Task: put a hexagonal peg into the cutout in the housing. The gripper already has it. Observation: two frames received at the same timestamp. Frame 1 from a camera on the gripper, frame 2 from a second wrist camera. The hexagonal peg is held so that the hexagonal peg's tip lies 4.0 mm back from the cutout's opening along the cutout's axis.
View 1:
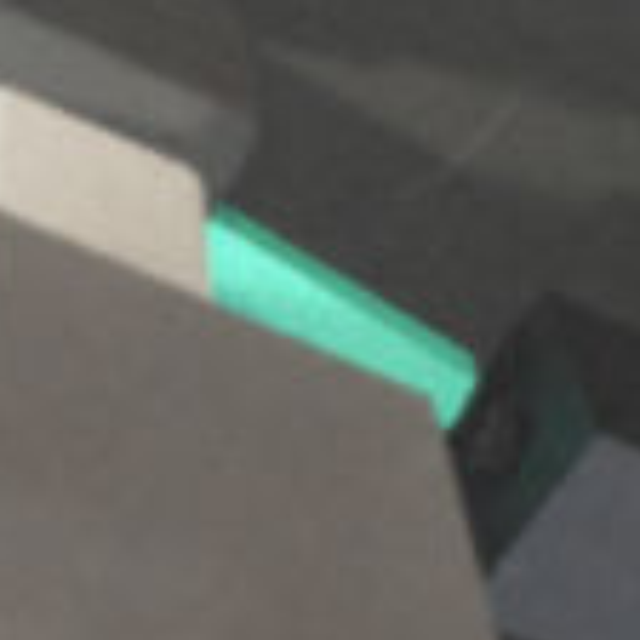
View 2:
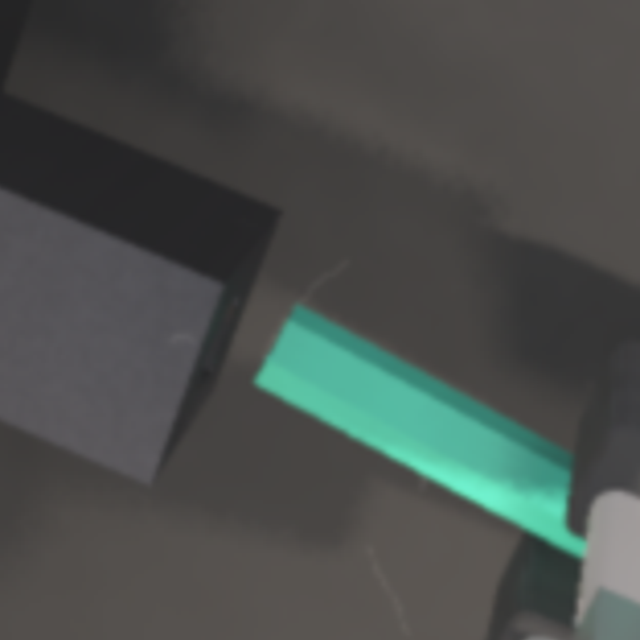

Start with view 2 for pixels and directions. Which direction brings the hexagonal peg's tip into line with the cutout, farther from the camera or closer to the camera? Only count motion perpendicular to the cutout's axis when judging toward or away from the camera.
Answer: closer
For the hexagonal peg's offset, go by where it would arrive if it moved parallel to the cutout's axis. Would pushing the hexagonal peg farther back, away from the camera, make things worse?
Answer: Yes
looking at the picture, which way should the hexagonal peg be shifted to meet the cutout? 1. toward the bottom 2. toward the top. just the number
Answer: 1
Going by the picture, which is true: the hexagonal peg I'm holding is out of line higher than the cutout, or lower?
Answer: higher
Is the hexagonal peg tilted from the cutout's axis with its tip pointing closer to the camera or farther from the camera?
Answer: closer
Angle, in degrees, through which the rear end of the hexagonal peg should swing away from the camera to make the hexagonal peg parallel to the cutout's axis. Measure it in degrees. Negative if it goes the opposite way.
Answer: -6
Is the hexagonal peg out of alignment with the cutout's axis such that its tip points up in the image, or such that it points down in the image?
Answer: up
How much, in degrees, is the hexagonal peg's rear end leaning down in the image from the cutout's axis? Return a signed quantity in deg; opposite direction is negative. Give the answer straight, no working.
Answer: 5
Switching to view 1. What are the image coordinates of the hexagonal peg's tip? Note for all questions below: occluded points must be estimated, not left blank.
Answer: (446, 397)
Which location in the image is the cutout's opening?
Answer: (503, 445)
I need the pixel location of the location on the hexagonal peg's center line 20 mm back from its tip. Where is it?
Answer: (227, 264)
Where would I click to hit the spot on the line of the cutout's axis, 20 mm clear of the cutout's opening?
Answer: (265, 343)
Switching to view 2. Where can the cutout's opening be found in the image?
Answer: (218, 342)
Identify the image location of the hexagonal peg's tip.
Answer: (275, 343)
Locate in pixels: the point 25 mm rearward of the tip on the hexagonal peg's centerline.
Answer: (539, 485)
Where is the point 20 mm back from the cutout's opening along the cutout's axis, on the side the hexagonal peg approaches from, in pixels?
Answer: (446, 443)
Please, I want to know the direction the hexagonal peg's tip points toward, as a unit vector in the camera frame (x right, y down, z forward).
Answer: [-0.85, -0.45, -0.28]
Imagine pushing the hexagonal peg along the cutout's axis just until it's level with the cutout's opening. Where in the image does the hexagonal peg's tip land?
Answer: (231, 323)
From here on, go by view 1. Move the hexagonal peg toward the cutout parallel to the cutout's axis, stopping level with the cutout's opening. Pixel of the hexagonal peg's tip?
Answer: (492, 417)
